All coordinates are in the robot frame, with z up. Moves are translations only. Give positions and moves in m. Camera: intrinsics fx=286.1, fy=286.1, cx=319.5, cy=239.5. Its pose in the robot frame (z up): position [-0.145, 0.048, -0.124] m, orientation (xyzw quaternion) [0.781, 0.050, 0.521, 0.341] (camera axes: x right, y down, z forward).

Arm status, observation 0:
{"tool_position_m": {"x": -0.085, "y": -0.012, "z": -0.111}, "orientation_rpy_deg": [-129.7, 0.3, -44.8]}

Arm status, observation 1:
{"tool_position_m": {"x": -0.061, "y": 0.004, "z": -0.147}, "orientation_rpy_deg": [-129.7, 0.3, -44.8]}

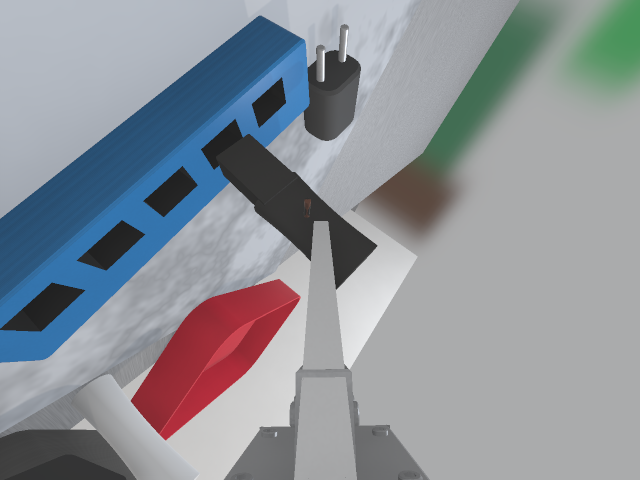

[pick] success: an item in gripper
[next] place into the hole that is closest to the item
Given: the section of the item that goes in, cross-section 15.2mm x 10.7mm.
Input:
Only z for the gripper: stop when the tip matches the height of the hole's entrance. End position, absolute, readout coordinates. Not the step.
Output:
{"x": -0.061, "y": 0.004, "z": -0.154}

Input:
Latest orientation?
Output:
[-129.7, 0.3, -44.8]

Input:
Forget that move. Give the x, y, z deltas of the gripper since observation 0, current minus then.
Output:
{"x": 0.024, "y": 0.016, "z": -0.036}

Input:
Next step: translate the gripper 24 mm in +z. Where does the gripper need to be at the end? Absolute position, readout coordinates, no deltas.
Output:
{"x": -0.061, "y": 0.004, "z": -0.123}
